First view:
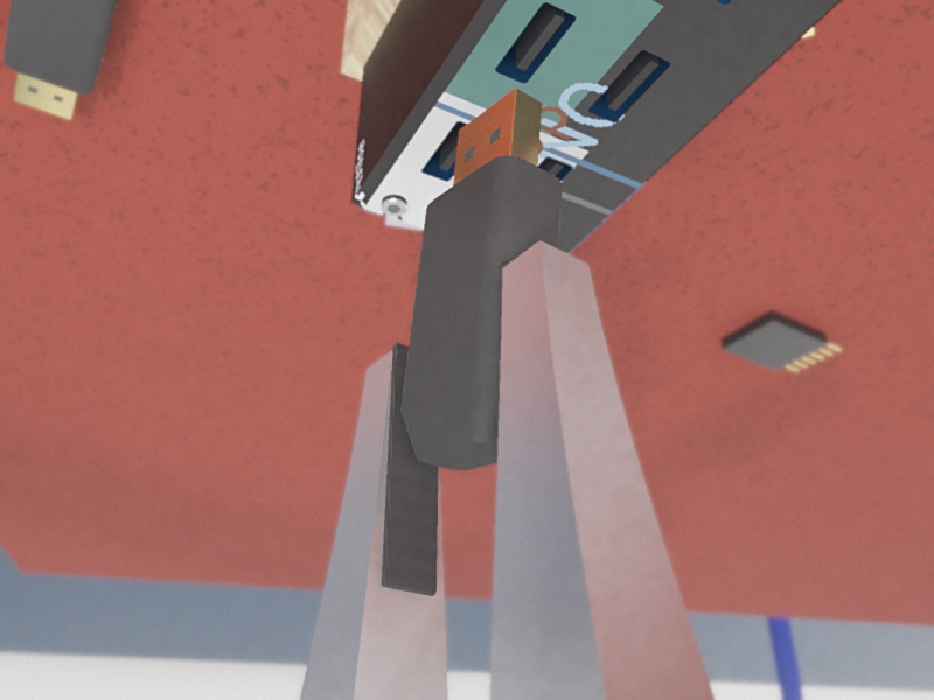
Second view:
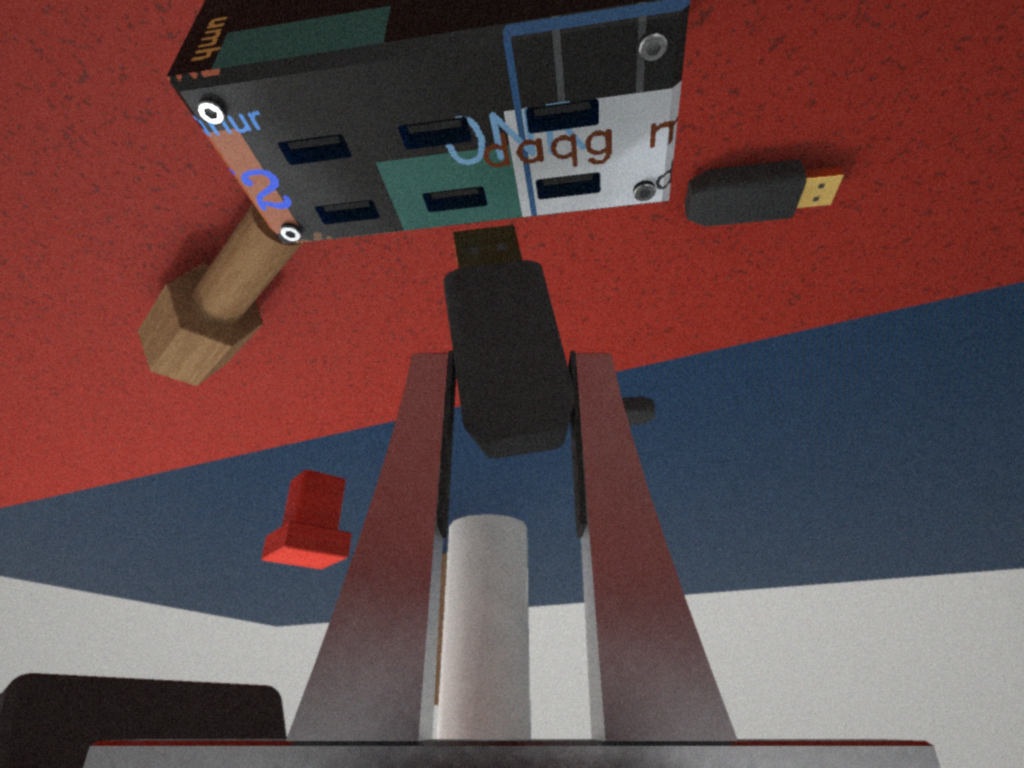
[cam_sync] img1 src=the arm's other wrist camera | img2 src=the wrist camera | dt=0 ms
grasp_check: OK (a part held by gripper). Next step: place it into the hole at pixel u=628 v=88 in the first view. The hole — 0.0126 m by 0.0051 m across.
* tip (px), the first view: (499, 116)
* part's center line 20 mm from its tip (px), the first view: (486, 251)
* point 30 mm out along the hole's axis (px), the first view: (651, 264)
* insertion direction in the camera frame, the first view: [0.00, -0.86, 0.51]
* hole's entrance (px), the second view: (435, 133)
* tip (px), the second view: (484, 235)
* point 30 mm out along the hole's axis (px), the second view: (422, 259)
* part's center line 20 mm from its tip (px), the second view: (499, 315)
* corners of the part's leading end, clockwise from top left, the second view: (452, 230), (514, 223), (514, 240), (454, 247)
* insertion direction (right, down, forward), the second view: [0.00, -0.86, 0.51]
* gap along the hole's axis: 9 mm
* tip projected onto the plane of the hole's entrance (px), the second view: (485, 204)
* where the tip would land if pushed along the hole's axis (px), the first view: (498, 69)
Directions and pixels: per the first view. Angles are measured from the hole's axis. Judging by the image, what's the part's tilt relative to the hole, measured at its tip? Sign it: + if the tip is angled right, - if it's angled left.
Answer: 6°
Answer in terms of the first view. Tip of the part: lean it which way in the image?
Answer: Left
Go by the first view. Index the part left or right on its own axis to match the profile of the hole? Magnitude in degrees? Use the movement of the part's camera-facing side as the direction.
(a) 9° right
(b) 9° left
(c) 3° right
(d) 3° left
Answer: b
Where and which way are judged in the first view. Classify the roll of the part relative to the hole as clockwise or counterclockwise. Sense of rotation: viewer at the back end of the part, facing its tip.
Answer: clockwise
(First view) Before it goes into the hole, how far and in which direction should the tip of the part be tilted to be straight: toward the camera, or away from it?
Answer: 7° away from the camera
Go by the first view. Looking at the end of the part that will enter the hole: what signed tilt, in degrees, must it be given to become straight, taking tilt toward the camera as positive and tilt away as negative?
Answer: -7°
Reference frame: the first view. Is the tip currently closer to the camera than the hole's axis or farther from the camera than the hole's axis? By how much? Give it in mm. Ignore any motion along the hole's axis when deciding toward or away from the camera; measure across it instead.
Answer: 6 mm closer
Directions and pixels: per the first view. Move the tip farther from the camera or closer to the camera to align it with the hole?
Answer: farther
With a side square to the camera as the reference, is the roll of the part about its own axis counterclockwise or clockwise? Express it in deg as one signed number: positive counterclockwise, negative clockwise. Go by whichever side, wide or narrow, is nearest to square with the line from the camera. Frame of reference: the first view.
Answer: -35
